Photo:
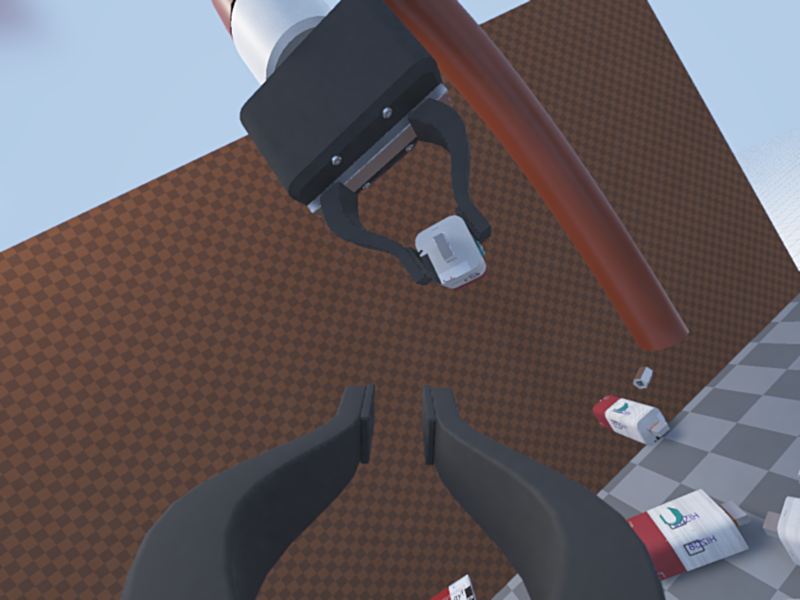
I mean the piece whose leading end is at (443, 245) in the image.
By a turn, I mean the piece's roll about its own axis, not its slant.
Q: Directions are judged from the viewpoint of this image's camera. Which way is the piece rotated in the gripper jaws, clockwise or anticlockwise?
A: clockwise
